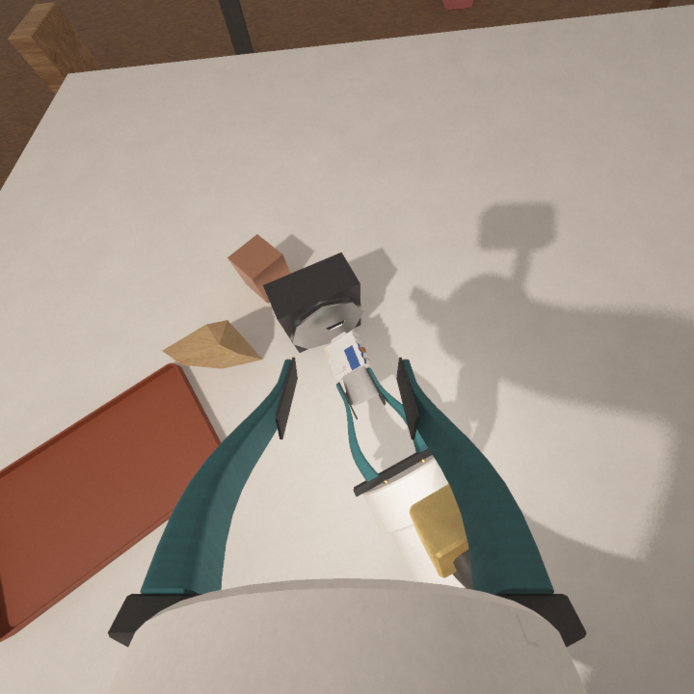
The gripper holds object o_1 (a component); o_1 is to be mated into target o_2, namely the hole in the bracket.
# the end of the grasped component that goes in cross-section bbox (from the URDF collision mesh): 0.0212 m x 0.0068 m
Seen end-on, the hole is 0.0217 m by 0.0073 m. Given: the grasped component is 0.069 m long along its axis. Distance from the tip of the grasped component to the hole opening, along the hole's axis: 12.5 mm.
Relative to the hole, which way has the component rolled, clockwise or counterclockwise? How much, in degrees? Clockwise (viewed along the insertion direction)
30° counterclockwise
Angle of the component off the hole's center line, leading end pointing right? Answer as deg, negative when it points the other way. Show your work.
Leading end at (339, 336)
50 mm back along its center line: (356, 381)
If it were straight, that would be at (361, 379)
The difference has a component of 4.5 px left
At about 1.05 px/mm, that's 4.5 / 1.05 = 4.3 mm
Its rear end leans asin(4.3 / 50) = 5° that way, so its leading end points right
Answer: +5
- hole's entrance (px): (335, 325)
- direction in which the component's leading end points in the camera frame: [-0.35, -0.86, 0.36]
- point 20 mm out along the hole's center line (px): (343, 341)
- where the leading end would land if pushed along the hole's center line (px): (334, 326)
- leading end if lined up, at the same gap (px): (340, 335)
